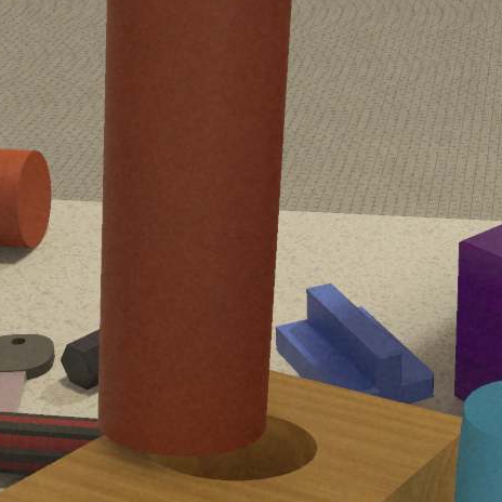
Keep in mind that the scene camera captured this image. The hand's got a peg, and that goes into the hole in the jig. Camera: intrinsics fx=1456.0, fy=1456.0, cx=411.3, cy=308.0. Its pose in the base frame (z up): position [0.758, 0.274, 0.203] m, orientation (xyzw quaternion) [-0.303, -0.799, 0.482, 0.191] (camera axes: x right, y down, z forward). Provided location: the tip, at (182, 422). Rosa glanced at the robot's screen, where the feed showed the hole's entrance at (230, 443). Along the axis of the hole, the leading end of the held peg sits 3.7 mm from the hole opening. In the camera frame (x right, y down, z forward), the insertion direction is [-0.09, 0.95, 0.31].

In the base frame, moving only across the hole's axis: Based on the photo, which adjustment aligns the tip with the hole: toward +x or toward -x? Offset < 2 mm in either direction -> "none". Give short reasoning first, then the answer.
Move to the right ≈ 9.2 mm, along [-0.80, 0.59, -0.09]
Move further from the camera ≈ -0.9 mm, along [-0.57, -0.80, -0.15]
x: 9.2 × -0.8 + -0.9 × -0.57 = -6.8 mm
So: -x
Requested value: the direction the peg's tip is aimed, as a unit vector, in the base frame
[0.16, 0.07, -0.98]
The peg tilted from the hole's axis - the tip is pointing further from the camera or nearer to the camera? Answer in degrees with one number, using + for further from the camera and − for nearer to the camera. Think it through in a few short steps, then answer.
Tip at (182, 422)
50 mm back along its center line: (193, 163)
If it were straight, that would be at (193, 163)
The difference has a component of 0.0 px further from the camera
At about 1.27 px/mm, that's 0.0 / 1.27 = 0.0 mm
Its tail end leans asin(0.0 / 50) = 0° that way
So: 0
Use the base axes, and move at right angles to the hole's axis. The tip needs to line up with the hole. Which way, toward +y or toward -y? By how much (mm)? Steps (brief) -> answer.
Move to the right ≈ 9.2 mm, along [-0.80, 0.59, -0.09]
Move further from the camera ≈ -0.9 mm, along [-0.57, -0.80, -0.15]
y: 9.2 × 0.59 + -0.9 × -0.8 = 6.1 mm
So: 6.1 mm +y
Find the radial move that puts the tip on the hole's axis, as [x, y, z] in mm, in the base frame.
[-6.8, 6.1, -0.7]
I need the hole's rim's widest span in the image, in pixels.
174
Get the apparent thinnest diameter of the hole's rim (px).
70
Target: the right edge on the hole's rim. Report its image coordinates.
(316, 446)
